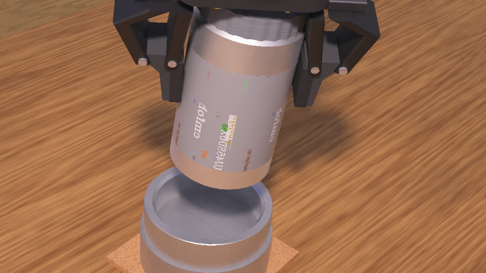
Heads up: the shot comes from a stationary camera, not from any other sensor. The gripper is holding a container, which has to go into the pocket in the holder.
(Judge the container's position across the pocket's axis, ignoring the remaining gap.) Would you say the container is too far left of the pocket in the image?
No
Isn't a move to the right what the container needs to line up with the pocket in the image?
No
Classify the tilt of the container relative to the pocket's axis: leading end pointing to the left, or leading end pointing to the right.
Left
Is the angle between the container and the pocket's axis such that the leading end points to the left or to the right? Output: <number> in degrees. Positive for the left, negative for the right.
6
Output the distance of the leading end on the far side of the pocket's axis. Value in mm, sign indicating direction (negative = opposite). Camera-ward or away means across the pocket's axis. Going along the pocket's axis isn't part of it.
-9
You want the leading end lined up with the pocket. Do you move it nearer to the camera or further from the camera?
Further
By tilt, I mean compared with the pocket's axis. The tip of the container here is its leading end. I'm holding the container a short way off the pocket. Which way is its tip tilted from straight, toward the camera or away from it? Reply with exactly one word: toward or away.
away
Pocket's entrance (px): (208,200)
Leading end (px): (219,157)
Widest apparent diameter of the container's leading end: 94 px
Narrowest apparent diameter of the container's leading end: 58 px
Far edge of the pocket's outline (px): (211,167)
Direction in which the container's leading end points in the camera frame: [-0.19, 0.79, 0.59]
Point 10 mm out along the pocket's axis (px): (209,188)
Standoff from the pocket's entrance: 41 mm
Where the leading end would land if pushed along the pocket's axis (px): (215,209)
